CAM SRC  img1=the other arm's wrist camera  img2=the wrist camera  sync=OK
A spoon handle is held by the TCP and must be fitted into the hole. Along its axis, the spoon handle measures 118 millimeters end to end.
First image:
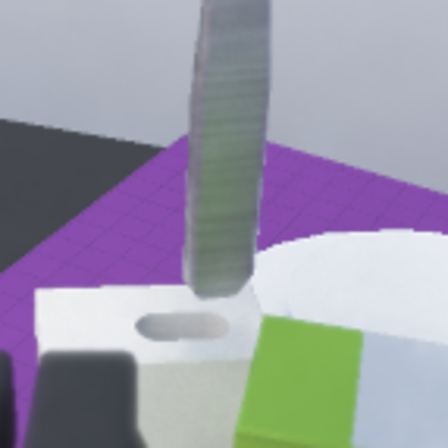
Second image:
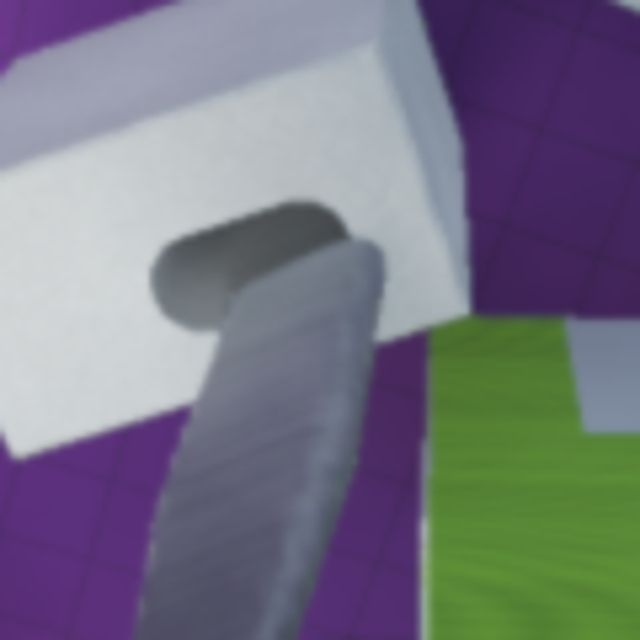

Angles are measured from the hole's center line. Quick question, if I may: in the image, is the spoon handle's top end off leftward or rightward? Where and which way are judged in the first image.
It is off 2° leftward.
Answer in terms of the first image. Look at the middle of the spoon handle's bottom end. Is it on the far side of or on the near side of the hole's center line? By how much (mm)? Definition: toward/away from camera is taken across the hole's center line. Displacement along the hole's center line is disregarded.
far side, 1.5 mm
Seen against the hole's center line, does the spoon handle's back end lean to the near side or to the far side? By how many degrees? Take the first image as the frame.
0°
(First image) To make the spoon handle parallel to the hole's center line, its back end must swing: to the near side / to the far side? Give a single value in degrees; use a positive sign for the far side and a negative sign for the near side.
0
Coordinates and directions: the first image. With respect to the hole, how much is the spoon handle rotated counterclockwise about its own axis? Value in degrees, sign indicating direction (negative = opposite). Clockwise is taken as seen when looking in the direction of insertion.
6
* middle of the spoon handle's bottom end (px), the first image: (217, 294)
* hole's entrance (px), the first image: (182, 326)
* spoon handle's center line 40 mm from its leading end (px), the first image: (231, 75)
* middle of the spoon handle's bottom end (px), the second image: (313, 269)
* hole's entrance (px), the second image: (251, 267)
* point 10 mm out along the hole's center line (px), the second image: (240, 311)
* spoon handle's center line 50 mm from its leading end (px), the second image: (231, 575)
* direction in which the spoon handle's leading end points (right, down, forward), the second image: [0.05, -0.50, 0.87]
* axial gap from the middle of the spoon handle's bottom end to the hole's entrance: 6.5 mm
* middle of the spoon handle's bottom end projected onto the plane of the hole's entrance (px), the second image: (317, 243)
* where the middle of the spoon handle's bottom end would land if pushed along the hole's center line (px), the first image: (214, 324)
